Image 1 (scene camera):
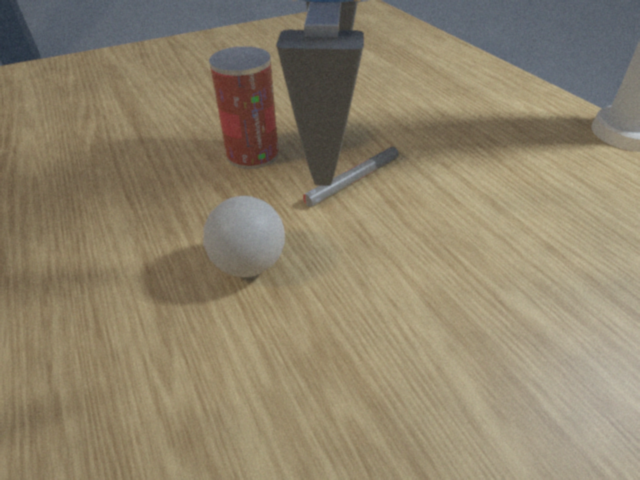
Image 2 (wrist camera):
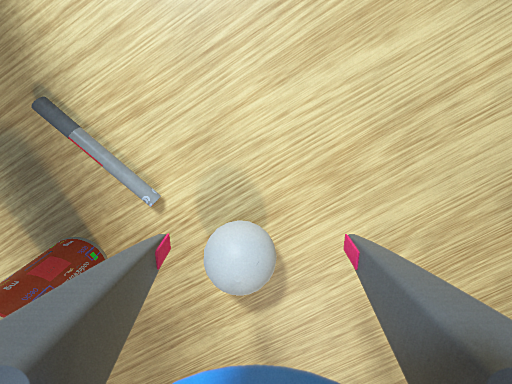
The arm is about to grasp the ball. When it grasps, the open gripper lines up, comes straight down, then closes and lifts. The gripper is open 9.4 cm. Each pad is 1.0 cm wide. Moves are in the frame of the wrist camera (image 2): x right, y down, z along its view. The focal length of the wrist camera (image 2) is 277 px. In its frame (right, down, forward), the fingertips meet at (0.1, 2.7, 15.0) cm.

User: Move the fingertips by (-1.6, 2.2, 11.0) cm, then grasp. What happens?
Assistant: It slips out of the fingers as they lift.
